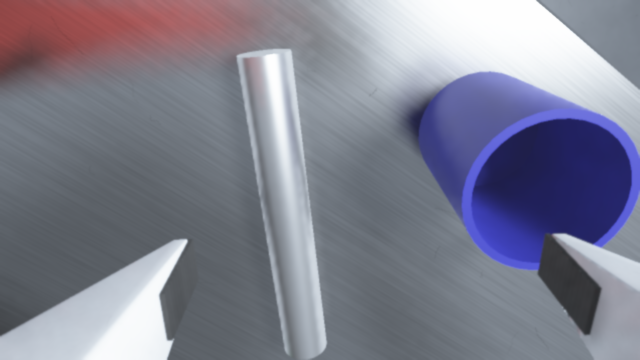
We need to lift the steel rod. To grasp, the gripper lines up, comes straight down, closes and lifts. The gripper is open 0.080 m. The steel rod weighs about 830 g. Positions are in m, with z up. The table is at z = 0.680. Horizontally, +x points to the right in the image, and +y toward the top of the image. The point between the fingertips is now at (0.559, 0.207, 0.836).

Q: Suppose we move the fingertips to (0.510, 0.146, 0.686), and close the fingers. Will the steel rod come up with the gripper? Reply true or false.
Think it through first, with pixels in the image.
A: Open fingertips: (188, 212) and (324, 209)
Their height above the table: 0.006 m
Way in: clear.
The fingers overlap it by 0.022 m from their tips.
Width at the pads: 0.027 m
Once gripped, the pads press on it head-on.
Weight: about 830 g
Center of mass: (287, 217), 0.001 m horizontally from the middle of where it's gripped
The pads can hold that.
Answer: true

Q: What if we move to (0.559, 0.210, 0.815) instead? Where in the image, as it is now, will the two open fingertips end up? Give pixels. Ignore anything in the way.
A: (214, 207) and (507, 203)

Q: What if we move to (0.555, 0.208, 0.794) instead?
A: (215, 186) and (467, 182)
